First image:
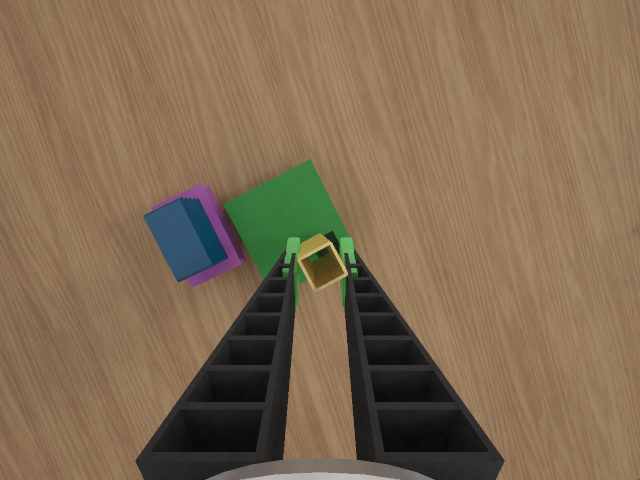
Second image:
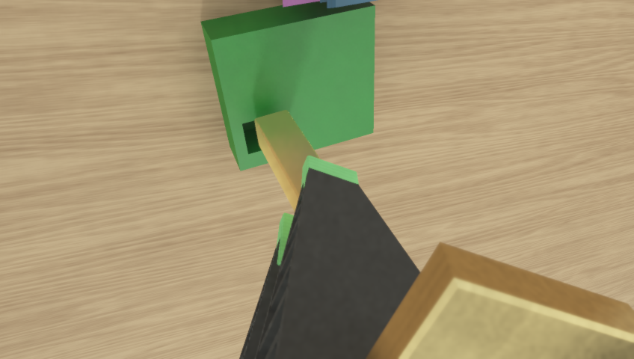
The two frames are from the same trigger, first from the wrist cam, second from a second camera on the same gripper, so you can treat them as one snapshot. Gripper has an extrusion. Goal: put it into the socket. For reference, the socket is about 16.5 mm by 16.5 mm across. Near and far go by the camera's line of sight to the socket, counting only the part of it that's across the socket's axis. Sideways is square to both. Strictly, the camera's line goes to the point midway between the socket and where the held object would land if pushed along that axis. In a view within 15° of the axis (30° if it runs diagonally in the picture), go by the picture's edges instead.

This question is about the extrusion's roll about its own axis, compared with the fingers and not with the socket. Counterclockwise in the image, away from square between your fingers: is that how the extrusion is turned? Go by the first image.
Yes

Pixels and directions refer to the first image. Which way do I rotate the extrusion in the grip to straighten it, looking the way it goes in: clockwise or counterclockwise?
clockwise

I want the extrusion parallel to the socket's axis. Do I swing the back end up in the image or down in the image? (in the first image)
Down

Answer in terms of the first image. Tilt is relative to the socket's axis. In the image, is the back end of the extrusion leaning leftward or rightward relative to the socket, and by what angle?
Rightward, 2°

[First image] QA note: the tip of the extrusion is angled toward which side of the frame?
Left

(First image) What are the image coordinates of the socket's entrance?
[327, 247]

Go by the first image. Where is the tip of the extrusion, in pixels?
[315, 248]

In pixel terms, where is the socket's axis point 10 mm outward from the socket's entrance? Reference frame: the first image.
[327, 249]

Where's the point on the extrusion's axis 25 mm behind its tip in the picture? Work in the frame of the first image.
[317, 252]

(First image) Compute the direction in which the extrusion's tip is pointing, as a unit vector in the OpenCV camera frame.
[-0.05, -0.06, 1.00]

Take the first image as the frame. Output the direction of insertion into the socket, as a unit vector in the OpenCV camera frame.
[-0.01, -0.10, 1.00]

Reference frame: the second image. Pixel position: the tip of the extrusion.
[273, 128]

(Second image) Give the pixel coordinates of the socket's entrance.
[262, 134]

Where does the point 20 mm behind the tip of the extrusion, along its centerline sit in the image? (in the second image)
[289, 154]

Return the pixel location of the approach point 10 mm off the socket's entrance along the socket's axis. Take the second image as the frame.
[269, 146]

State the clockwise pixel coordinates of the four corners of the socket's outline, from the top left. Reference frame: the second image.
[242, 123], [278, 114], [282, 144], [248, 154]

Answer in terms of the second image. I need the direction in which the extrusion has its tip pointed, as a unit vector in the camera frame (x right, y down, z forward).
[-0.38, -0.61, 0.70]

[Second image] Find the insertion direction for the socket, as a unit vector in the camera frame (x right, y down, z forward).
[-0.37, -0.57, 0.73]

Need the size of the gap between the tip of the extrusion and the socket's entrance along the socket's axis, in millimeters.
7.3

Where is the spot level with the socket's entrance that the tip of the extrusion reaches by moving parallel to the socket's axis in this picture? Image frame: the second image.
[268, 120]

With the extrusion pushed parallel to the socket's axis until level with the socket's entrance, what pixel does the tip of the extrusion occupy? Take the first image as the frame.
[315, 247]

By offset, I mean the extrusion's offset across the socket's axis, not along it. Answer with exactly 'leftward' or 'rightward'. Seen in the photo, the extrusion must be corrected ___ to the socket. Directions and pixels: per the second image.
leftward

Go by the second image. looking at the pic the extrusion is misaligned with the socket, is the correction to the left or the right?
to the left
